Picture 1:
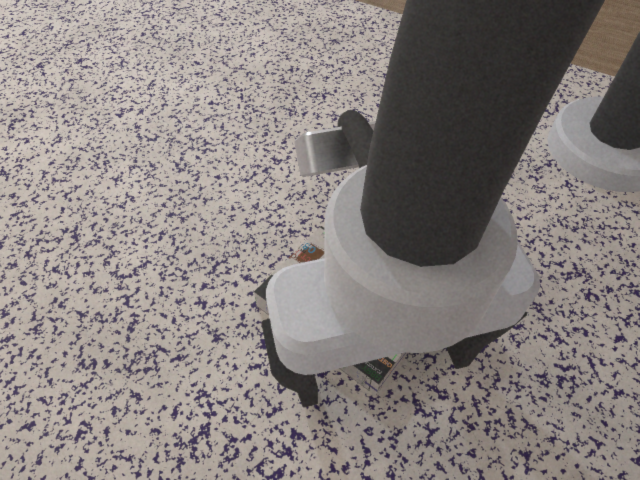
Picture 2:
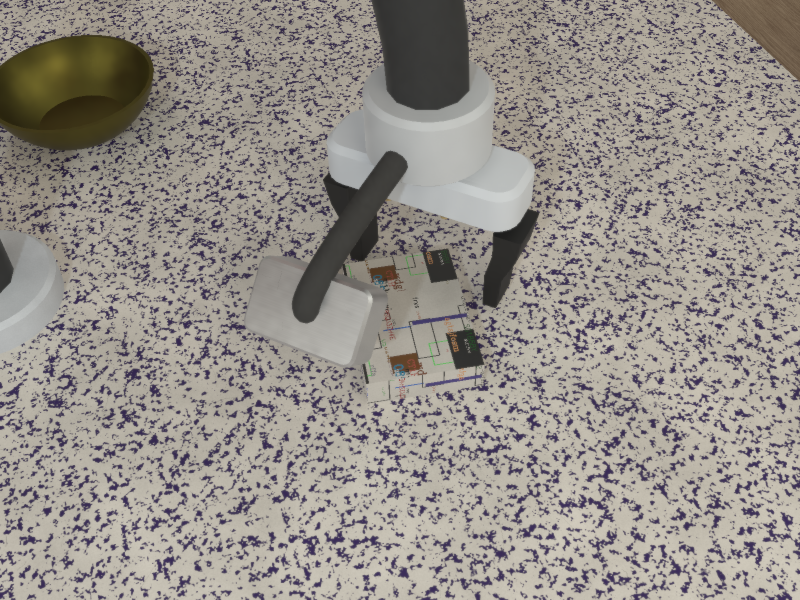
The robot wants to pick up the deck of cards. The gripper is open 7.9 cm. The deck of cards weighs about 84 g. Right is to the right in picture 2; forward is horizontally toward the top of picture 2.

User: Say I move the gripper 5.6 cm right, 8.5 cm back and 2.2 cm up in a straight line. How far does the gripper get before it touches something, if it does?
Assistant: About 1.2 cm
